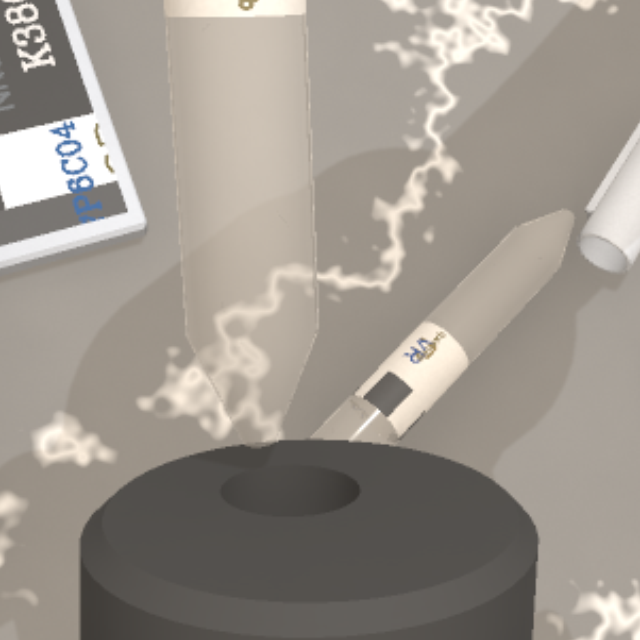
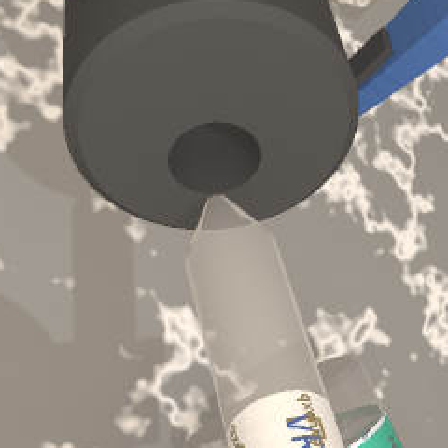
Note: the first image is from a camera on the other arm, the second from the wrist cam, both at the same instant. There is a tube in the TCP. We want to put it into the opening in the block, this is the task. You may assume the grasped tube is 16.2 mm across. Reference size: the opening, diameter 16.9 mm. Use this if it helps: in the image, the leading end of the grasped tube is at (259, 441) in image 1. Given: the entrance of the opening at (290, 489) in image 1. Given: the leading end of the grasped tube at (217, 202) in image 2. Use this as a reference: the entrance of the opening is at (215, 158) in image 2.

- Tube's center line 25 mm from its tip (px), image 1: (248, 248)
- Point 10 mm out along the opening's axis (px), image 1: (293, 410)
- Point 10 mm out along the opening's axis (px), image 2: (220, 193)
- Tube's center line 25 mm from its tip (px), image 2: (243, 296)
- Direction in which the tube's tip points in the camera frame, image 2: [-0.37, -0.63, 0.69]
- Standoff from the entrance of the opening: 4.0 mm
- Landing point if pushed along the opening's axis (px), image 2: (214, 189)
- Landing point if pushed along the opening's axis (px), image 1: (258, 471)
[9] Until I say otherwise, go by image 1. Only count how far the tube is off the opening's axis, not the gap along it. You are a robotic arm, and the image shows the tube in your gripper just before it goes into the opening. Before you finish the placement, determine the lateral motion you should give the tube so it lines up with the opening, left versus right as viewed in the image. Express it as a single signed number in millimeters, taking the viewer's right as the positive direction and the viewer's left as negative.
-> +4.0 mm
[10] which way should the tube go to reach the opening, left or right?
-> right
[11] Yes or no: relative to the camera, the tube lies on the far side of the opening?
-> Yes
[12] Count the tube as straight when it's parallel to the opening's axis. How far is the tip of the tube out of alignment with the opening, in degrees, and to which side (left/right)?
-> 4 degrees, right
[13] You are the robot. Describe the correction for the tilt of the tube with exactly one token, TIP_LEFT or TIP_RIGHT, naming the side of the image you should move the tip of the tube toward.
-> TIP_LEFT
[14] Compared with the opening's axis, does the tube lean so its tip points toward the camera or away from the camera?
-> Away
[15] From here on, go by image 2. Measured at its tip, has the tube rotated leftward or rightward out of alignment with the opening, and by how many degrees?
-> Leftward, 5°
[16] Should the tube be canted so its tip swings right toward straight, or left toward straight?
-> Right
